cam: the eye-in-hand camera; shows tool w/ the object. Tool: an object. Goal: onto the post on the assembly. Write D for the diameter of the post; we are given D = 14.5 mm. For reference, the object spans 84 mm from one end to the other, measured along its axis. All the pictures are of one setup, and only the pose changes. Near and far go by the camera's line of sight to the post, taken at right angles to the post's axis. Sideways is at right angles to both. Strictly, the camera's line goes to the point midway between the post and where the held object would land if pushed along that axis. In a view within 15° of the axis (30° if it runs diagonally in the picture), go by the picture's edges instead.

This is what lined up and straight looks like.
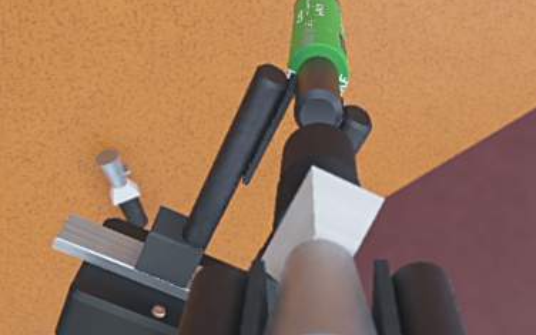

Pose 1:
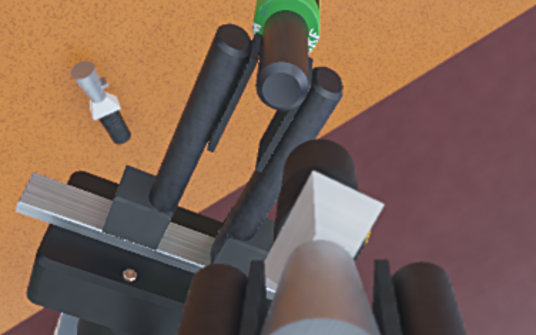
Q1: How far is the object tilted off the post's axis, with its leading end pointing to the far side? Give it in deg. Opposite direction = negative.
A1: 15

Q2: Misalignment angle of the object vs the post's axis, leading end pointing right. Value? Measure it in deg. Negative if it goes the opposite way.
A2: 1

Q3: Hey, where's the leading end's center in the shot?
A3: (319, 173)

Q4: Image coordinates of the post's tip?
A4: (281, 90)

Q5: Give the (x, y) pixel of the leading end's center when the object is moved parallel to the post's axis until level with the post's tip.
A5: (318, 127)

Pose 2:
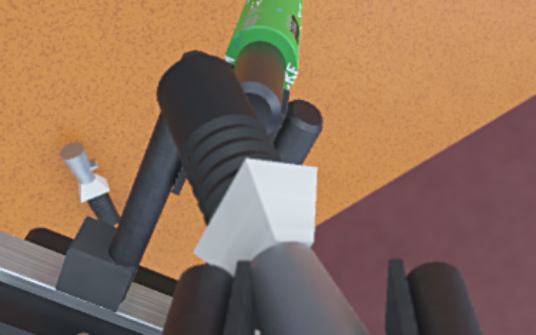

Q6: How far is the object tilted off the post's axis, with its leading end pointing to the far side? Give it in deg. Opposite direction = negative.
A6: -12

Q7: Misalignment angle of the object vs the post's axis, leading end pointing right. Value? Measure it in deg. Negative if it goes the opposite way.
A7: -29

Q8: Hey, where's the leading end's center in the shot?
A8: (196, 88)

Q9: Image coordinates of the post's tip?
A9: (250, 114)

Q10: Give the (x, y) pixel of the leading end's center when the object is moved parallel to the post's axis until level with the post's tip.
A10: (199, 81)
